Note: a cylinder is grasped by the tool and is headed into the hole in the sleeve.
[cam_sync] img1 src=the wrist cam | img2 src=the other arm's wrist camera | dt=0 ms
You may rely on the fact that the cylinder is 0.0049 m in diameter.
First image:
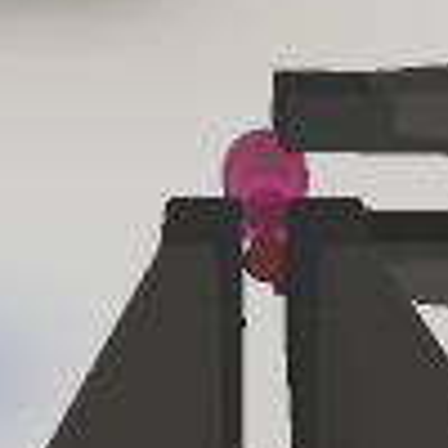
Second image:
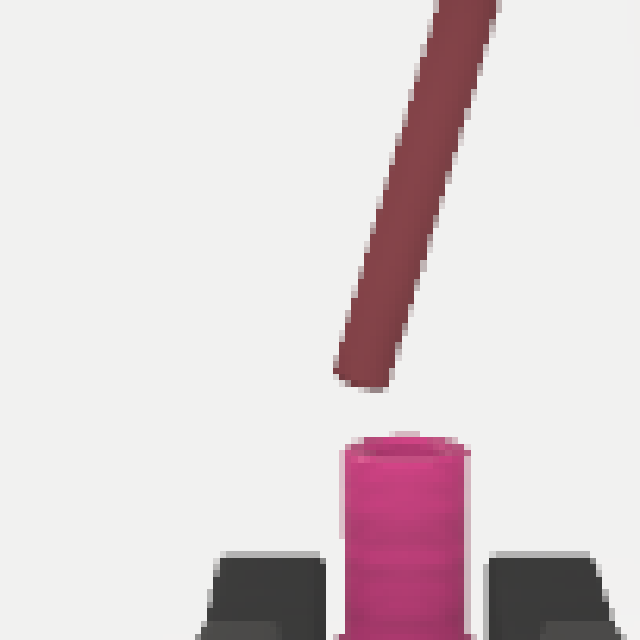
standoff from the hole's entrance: 5.3 mm
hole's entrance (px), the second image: (406, 447)
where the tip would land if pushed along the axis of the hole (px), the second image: (359, 447)

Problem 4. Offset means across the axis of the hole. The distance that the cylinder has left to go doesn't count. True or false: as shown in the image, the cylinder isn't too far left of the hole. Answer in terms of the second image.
False

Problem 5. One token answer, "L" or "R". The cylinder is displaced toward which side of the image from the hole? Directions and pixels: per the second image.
L
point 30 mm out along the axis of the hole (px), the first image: (271, 278)

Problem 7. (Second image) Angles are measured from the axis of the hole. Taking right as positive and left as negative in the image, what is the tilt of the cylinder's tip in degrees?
-16°
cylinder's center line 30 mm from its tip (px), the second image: (461, 26)
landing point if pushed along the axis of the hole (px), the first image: (266, 238)

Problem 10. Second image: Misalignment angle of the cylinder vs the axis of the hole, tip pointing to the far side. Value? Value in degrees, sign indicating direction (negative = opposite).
-2

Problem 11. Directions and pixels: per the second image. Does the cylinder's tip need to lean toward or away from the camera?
It needs to lean away from the camera.
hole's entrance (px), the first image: (267, 212)
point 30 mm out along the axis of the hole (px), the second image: (406, 80)
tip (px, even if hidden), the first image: (266, 249)
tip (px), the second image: (358, 384)

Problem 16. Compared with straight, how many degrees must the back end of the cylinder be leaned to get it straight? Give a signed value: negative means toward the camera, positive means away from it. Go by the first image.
+16°

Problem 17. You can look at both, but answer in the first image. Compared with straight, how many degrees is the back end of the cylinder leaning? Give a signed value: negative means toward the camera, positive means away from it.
-16°
